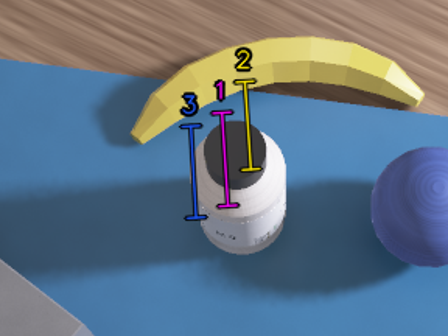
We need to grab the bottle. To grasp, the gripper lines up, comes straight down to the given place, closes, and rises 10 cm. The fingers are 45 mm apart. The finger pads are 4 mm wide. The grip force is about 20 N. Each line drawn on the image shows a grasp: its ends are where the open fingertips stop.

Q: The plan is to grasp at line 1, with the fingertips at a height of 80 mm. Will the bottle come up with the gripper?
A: Yes.
